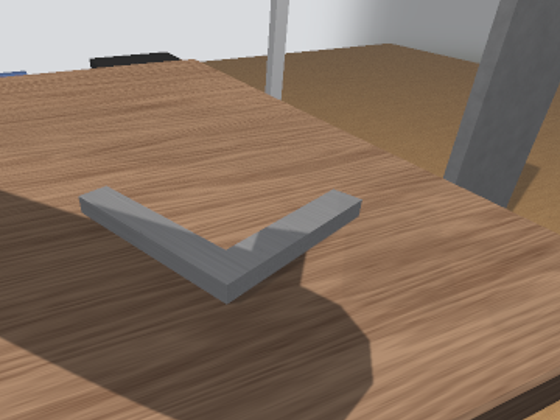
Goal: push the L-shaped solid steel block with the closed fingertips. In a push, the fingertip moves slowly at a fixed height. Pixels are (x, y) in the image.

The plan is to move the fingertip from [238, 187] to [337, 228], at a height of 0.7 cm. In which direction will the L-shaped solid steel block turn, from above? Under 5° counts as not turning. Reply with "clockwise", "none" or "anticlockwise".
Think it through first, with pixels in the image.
In the image, it goes mostly right.
The center of mass is at [219, 233].
The push's line passes above the center of mass.
Pushing right, above the center of mass, turns it clockwise.
Answer: clockwise
